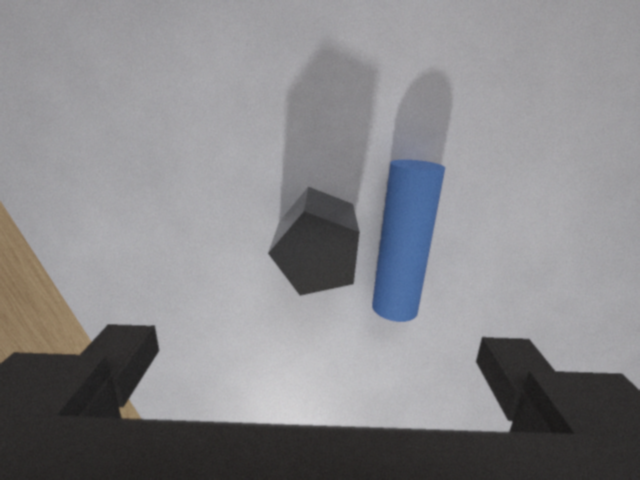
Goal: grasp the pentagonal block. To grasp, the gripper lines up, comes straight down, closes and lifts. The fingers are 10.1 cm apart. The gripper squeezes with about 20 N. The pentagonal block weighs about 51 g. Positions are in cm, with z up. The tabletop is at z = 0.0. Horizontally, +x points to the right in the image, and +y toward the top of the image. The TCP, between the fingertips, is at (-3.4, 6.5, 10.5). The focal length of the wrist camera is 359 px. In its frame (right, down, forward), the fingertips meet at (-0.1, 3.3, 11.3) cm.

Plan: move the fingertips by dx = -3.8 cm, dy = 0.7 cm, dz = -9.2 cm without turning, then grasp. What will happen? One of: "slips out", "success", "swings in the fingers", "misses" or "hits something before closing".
hits something before closing

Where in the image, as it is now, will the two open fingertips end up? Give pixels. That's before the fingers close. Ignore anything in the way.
(158, 218) and (343, 225)

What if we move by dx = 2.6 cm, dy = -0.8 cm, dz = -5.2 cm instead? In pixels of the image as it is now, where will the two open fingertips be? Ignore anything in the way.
(266, 279) and (488, 287)

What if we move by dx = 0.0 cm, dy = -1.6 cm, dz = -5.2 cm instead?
(212, 293) and (428, 301)

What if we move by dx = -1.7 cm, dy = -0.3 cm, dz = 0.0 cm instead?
(105, 345) and (421, 356)
